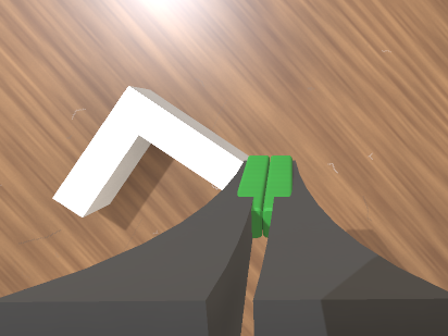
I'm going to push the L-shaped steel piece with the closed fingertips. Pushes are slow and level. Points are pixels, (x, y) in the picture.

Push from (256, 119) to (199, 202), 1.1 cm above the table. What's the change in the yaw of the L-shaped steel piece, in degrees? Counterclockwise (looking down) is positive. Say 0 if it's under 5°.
-46

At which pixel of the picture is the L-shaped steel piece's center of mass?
(154, 148)

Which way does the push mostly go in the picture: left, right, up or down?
down
